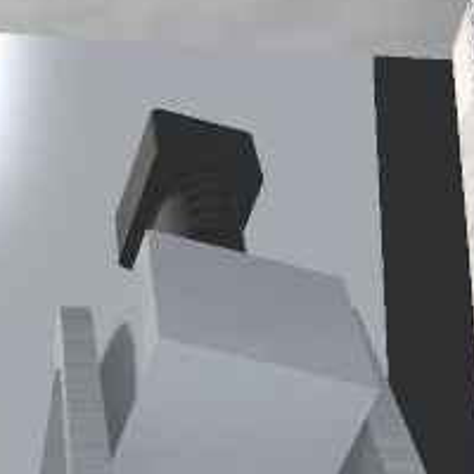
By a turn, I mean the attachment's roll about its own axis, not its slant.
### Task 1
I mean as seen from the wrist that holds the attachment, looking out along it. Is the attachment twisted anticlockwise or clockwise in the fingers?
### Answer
clockwise
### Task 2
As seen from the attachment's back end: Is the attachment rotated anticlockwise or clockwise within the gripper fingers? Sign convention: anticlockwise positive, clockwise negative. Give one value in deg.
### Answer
-13.4
